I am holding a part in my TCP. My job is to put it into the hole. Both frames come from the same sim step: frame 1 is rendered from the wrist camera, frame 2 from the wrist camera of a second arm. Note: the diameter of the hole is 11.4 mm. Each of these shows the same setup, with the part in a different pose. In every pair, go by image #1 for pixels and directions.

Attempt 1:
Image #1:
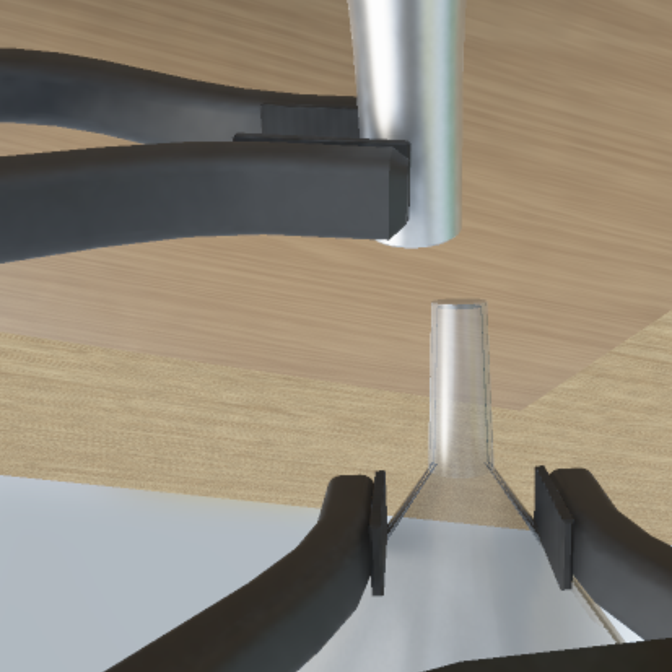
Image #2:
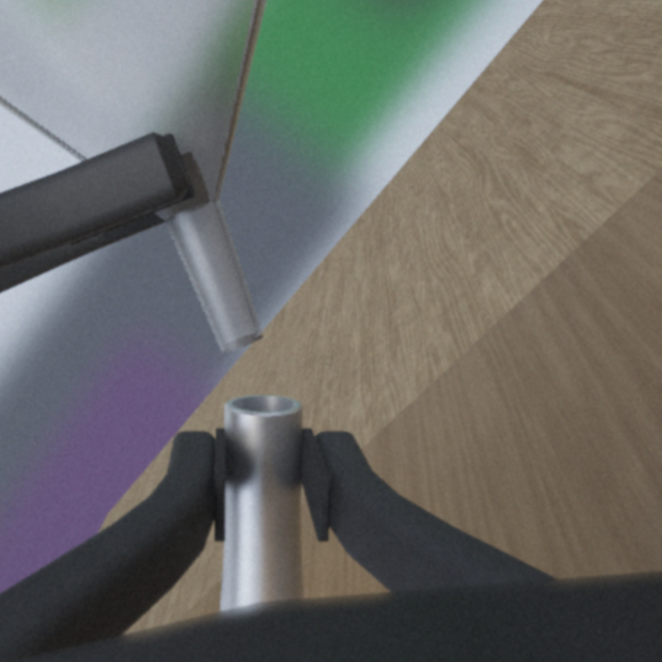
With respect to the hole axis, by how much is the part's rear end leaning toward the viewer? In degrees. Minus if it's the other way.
21

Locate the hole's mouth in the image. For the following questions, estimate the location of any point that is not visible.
(414, 229)

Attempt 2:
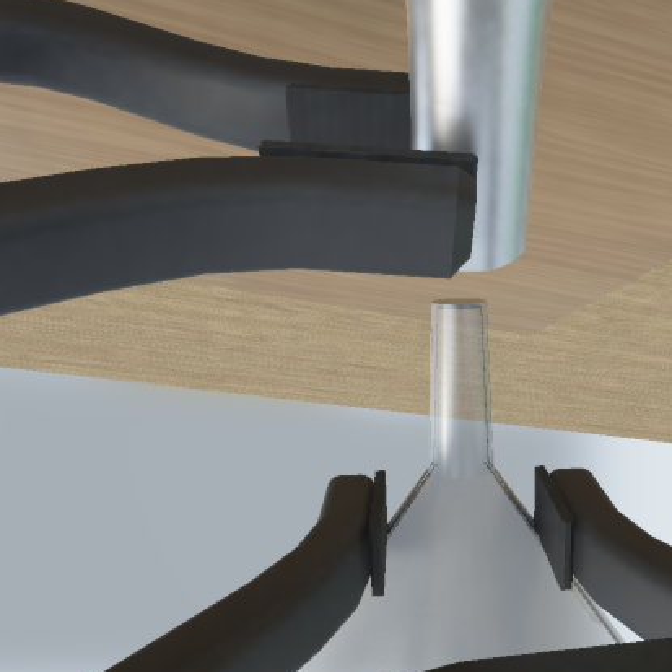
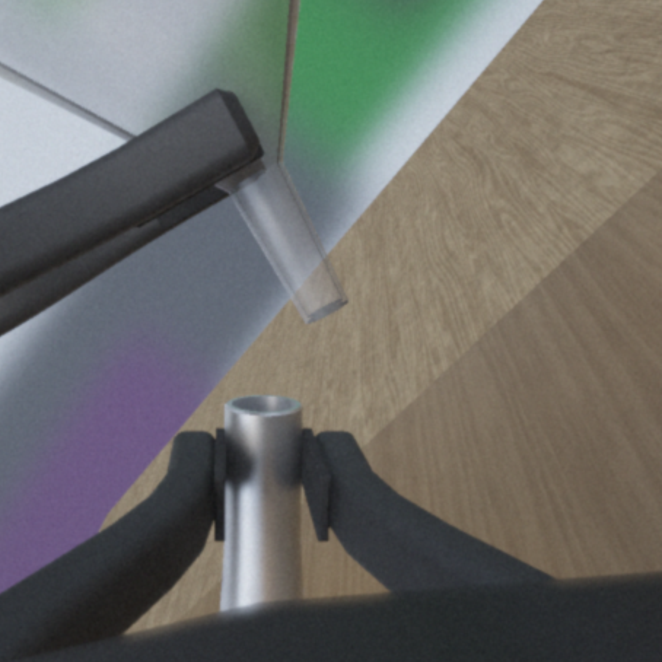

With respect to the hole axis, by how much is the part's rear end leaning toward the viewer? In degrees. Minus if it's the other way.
29

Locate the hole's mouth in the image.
(469, 242)

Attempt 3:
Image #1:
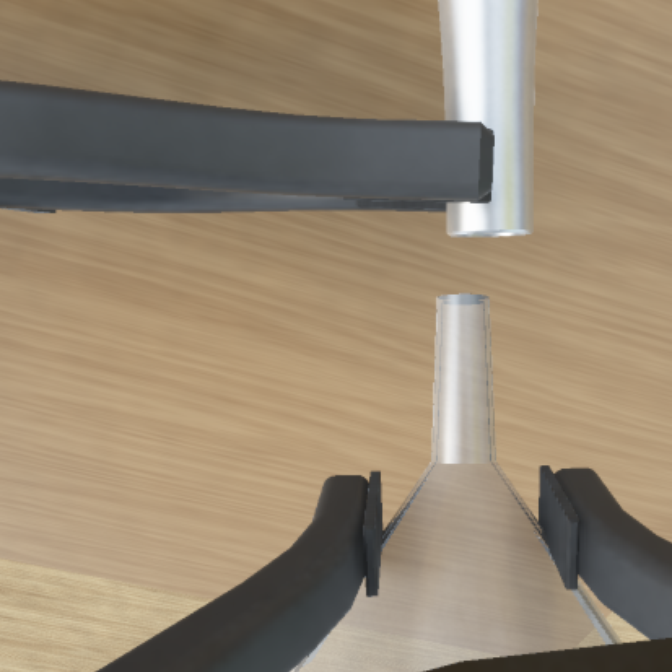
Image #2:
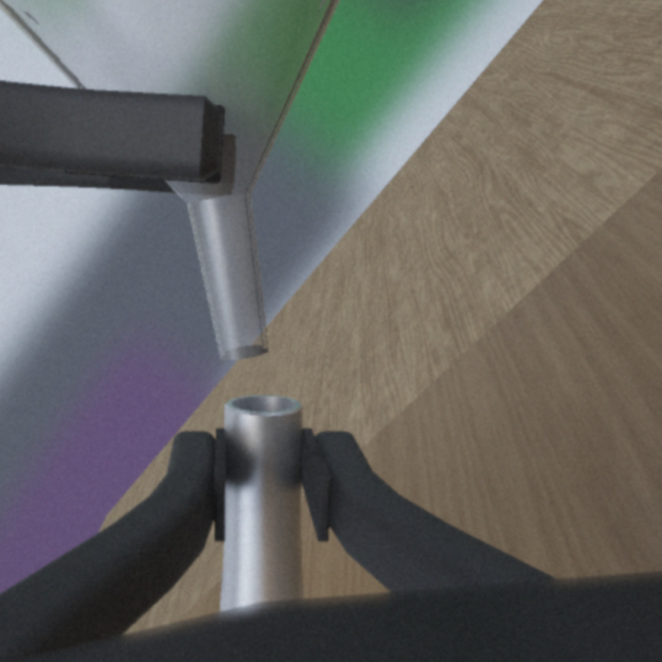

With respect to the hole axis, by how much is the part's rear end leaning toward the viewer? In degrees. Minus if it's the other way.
9

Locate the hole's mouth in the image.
(490, 234)

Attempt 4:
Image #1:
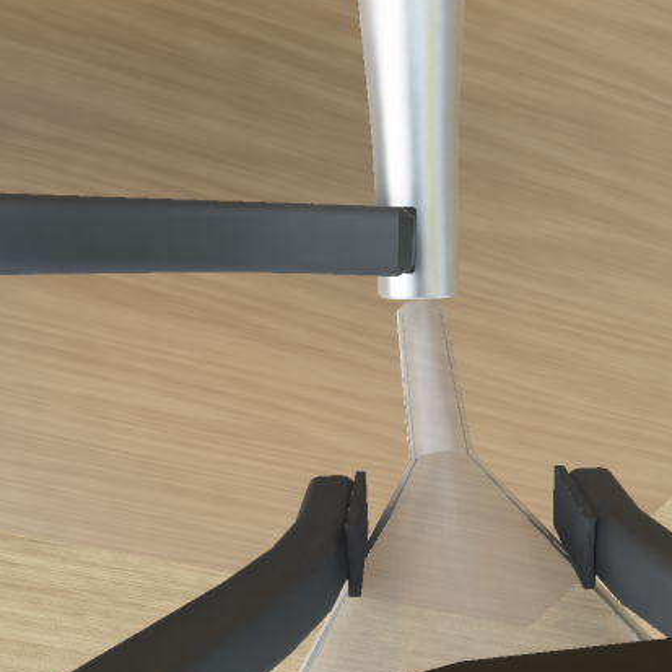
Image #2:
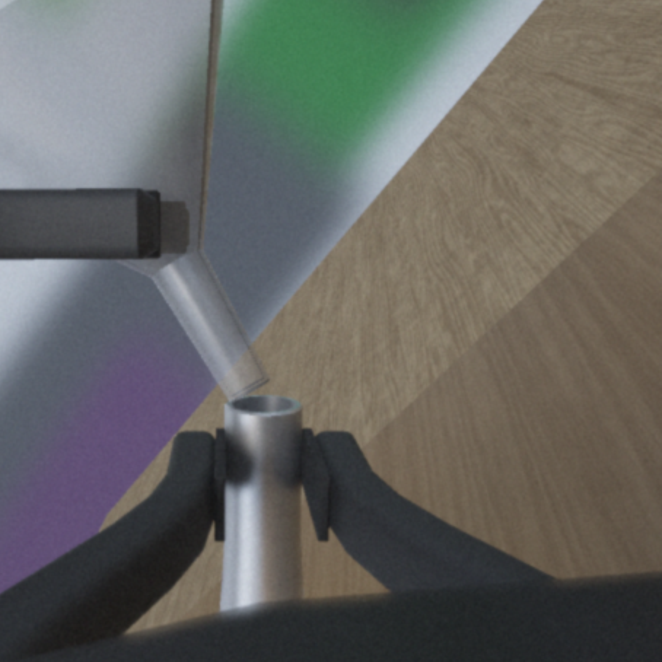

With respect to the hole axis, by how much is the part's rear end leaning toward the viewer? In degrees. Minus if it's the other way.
30

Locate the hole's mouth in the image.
(419, 295)

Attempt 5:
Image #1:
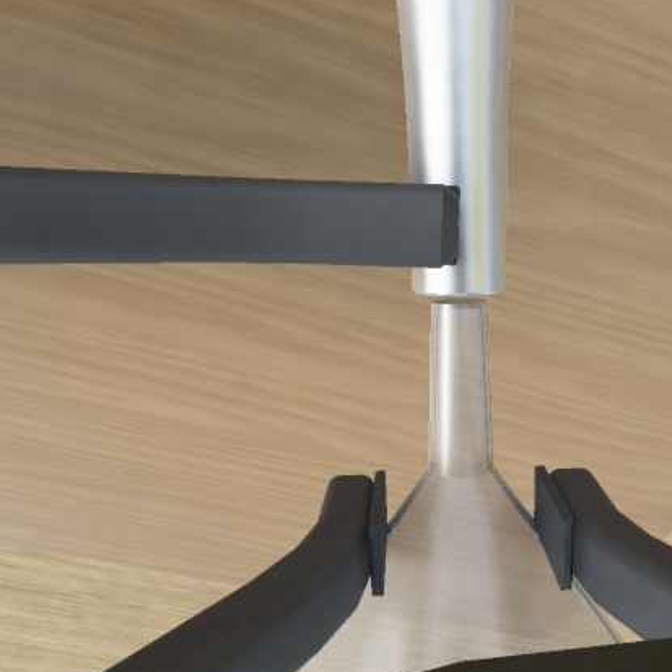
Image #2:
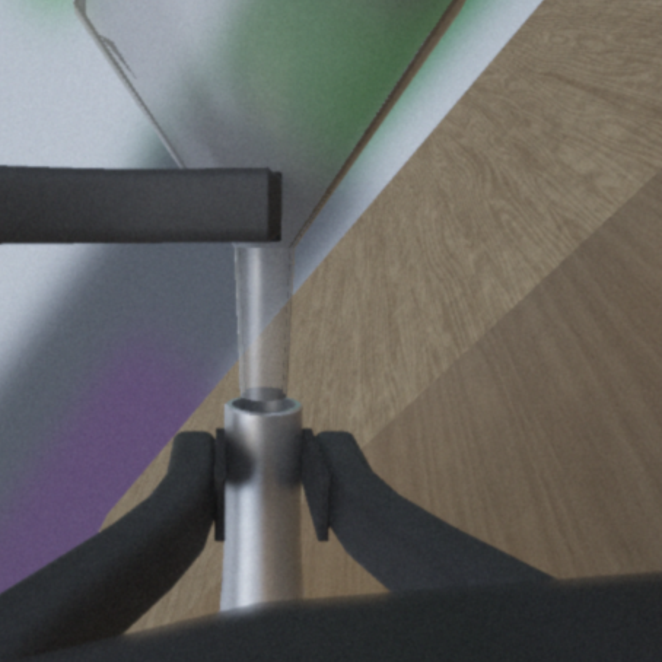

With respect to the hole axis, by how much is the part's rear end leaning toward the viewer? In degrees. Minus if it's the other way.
0

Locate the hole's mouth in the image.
(459, 291)

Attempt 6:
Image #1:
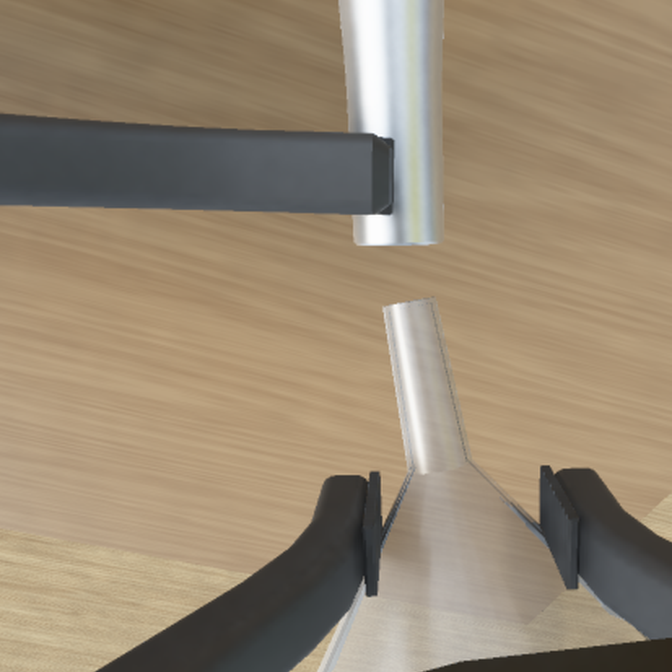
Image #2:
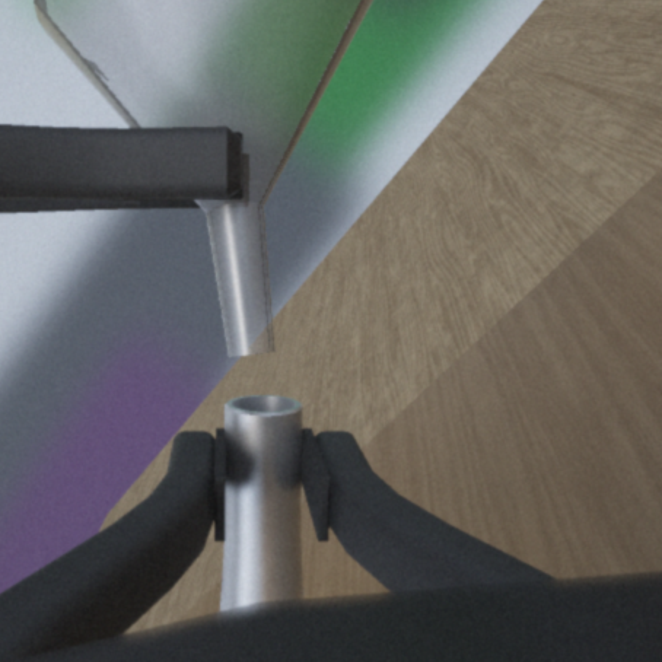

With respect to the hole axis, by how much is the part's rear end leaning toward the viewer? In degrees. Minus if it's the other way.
7

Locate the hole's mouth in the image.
(399, 243)
